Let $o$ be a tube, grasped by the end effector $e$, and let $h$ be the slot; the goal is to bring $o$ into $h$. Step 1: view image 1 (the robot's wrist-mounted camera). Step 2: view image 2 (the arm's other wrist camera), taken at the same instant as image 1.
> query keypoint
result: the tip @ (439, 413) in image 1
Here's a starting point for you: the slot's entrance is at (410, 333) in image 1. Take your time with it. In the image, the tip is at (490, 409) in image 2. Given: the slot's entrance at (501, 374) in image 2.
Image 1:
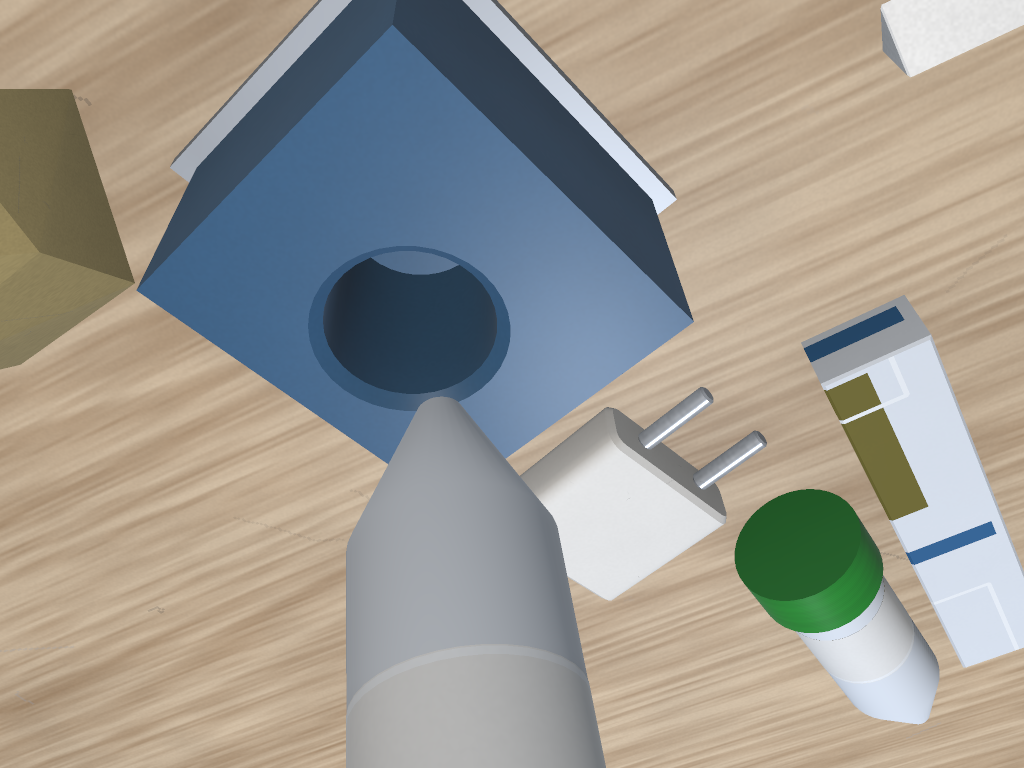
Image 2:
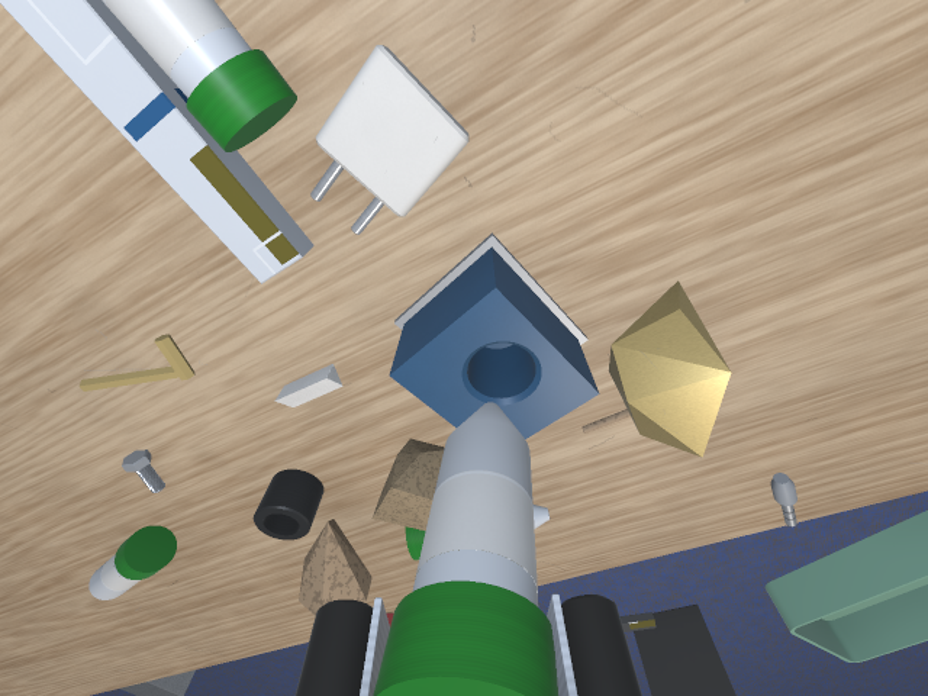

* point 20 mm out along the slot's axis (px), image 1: (404, 417)

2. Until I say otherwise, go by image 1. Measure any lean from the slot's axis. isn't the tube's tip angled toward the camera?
yes

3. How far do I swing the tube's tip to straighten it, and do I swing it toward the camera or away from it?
5.9°, away from the camera
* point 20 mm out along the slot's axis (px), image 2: (504, 409)
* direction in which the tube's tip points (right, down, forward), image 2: [0.10, -0.45, 0.89]
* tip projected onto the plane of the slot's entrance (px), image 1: (441, 330)

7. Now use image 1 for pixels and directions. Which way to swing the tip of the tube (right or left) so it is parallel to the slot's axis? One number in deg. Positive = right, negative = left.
5.4

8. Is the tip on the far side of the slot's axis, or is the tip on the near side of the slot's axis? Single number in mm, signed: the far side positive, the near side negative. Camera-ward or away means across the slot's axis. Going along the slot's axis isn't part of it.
-0.9

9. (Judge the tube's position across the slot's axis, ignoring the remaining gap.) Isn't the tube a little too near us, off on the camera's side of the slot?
Yes
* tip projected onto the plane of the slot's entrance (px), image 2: (489, 375)
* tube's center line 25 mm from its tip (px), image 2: (486, 459)
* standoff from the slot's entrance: 19.8 mm
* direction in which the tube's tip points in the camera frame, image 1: [-0.13, -0.69, 0.71]
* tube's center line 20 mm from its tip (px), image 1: (451, 530)
